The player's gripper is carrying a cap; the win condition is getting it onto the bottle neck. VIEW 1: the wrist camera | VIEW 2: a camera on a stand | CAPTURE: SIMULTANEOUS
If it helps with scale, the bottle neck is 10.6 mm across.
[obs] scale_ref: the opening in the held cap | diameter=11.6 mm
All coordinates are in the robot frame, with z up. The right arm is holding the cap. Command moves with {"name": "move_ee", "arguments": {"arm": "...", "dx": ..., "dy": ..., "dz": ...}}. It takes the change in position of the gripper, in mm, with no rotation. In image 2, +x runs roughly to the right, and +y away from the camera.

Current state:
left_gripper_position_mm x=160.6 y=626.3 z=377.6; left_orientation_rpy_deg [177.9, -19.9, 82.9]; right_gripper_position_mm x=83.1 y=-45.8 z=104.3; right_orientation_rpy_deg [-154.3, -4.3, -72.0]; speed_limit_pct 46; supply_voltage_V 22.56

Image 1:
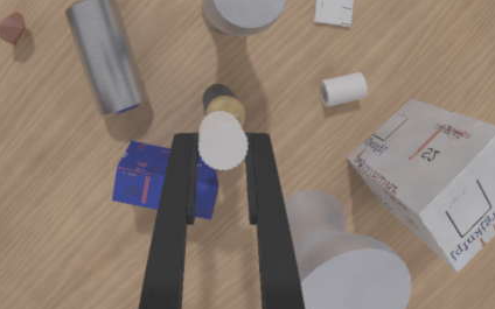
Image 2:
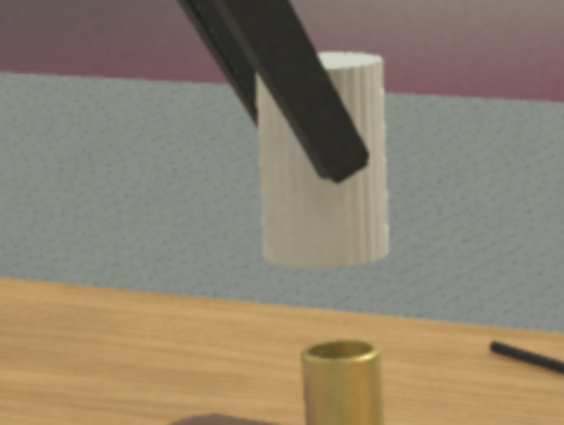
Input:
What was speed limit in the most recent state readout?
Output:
46%
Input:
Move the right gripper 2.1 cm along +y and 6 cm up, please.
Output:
{"name": "move_ee", "arguments": {"arm": "right", "dx": 0.0, "dy": 21.0, "dz": 60.0}}
